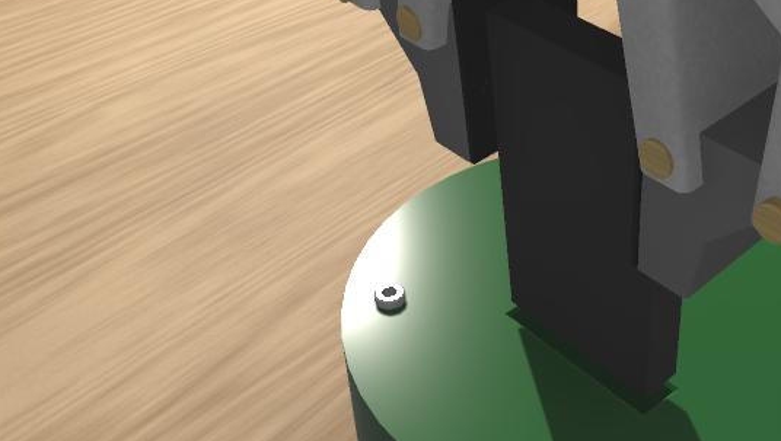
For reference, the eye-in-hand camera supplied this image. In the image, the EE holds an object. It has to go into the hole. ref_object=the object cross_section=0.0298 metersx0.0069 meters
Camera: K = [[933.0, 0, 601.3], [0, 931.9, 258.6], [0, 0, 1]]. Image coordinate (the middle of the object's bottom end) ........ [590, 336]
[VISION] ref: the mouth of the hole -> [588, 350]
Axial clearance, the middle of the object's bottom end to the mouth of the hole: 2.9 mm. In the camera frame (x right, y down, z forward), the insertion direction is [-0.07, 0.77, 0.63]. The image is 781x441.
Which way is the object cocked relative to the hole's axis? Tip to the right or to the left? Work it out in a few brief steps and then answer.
Tip at [590, 336]
50 mm back along its center line: [588, 63]
If it were straight, that would be at [614, 52]
The difference has a component of 24.6 px to the left
At about 7.99 px/mm, that's 24.6 / 7.99 = 3.1 mm
Its upper end leans asin(3.1 / 50) = 4° that way, so its tip points to the right
Answer: Right
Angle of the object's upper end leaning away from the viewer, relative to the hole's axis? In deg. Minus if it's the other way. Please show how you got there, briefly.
Tip at [590, 336]
50 mm back along its center line: [588, 63]
If it were straight, that would be at [614, 52]
The difference has a component of 12.4 px toward the viewer
At about 3.69 px/mm, that's 12.4 / 3.69 = 3.4 mm
Its upper end leans asin(3.4 / 50) = 4° that way, so its tip points away from the viewer
Answer: -4
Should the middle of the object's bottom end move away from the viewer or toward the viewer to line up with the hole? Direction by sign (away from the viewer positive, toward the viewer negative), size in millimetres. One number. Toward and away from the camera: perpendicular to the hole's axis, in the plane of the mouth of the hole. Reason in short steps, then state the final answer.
Tip at [590, 336], hole at [588, 350]
Gap along the axis ≈ 2.9 mm
Pushed straight in, it lands at [589, 349]
Its miss has a component of 0.2 px away from the viewer
Scale that way ≈ 4.35 px/mm
Offset = 0.2 / 4.35 = 0.0 mm
Answer: 0.0
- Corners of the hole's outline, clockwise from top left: [509, 314], [540, 294], [674, 388], [643, 412]
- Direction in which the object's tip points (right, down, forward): [0.00, 0.73, 0.68]
